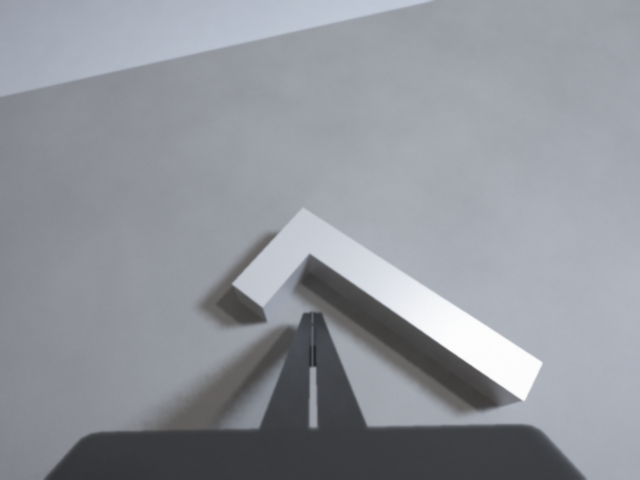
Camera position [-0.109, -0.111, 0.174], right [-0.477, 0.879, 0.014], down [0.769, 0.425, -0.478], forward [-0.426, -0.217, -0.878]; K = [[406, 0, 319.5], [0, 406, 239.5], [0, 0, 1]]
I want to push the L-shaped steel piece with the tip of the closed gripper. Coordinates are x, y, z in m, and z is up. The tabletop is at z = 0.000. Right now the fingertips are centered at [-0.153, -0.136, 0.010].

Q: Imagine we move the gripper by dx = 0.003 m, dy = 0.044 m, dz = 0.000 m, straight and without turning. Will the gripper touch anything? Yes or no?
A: No
